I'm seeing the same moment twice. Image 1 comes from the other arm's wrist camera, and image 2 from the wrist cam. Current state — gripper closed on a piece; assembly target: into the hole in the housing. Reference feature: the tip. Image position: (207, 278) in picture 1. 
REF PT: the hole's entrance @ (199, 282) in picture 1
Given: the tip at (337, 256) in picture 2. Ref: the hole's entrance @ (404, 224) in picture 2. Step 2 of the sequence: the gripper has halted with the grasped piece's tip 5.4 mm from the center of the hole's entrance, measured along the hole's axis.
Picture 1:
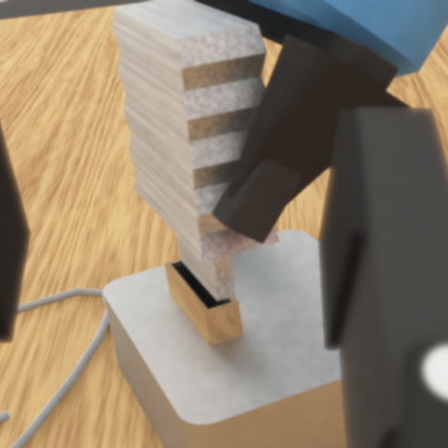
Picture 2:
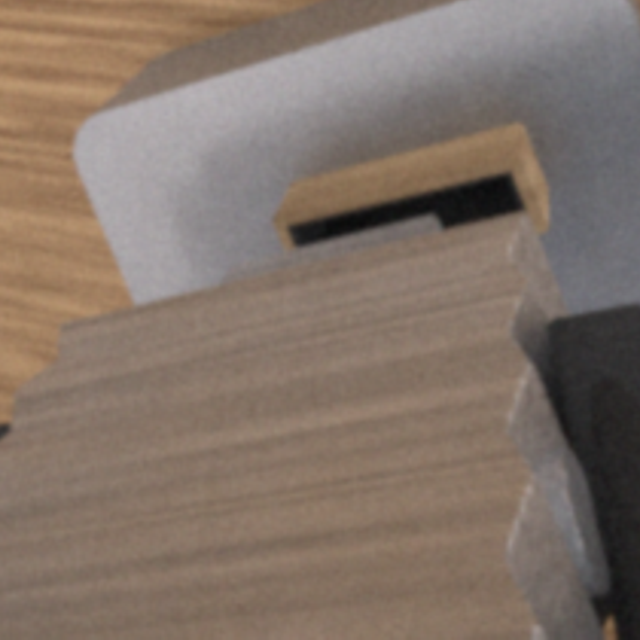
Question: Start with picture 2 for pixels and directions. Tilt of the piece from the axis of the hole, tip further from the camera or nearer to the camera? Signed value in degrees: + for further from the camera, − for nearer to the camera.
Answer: -1

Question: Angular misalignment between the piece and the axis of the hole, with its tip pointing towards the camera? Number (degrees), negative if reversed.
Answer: 1

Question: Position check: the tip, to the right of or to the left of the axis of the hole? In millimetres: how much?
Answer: left, 6.8 mm

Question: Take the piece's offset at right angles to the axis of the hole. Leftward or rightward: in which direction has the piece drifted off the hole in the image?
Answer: Leftward

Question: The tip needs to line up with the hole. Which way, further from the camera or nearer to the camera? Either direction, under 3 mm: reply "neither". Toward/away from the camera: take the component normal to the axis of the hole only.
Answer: nearer

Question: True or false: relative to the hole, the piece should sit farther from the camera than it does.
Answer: False

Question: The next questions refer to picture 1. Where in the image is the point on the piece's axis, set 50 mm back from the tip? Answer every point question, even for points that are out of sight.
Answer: (189, 110)

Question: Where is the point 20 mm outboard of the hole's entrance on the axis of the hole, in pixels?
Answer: (191, 222)

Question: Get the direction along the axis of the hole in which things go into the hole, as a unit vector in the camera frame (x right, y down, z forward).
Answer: [0.13, 0.88, 0.45]

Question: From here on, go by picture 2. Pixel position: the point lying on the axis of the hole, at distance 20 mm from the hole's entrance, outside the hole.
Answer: (381, 307)

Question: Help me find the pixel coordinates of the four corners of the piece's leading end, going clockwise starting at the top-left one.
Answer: (234, 263), (432, 214), (447, 249), (248, 295)

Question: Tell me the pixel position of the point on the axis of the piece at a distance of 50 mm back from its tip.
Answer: (247, 570)

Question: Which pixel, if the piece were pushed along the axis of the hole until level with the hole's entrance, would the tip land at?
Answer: (345, 236)

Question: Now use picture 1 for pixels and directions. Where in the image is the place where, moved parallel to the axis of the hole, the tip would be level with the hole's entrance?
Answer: (209, 294)
